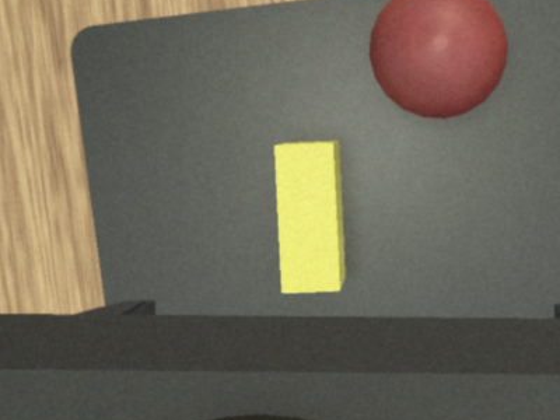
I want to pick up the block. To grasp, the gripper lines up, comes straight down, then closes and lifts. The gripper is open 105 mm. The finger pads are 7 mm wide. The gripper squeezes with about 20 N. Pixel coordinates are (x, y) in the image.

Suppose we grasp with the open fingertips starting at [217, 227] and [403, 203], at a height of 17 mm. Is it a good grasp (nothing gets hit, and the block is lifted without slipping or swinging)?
Yes.
